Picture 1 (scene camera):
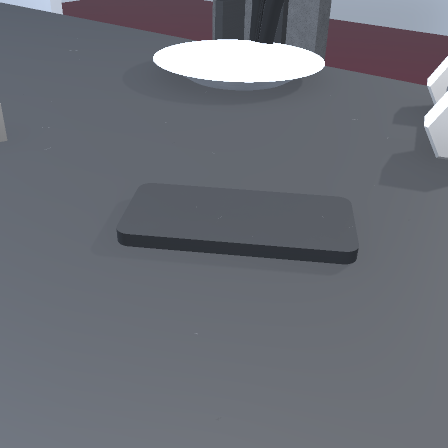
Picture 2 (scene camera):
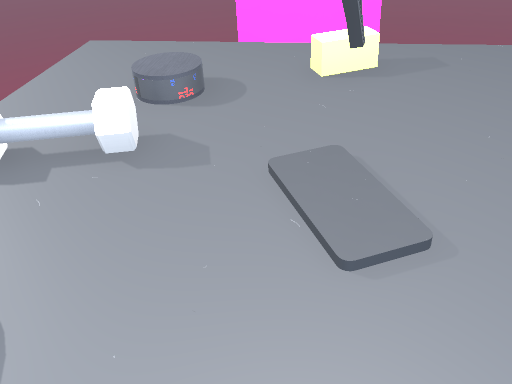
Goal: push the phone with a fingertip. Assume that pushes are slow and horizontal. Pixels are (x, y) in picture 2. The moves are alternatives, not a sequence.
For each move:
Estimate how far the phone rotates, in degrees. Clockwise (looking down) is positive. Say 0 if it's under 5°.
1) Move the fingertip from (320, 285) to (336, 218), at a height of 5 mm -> -15
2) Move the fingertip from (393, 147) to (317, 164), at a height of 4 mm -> -20
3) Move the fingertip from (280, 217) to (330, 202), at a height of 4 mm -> 0
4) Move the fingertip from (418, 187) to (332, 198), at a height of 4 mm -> 0
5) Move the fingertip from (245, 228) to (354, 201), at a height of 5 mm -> -18
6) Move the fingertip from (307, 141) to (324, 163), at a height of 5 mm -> 0
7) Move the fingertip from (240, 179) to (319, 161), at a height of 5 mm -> 27
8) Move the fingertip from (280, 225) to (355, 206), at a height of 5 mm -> -24
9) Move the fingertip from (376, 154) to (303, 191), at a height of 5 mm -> -37
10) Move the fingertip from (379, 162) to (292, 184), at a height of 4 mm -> -40
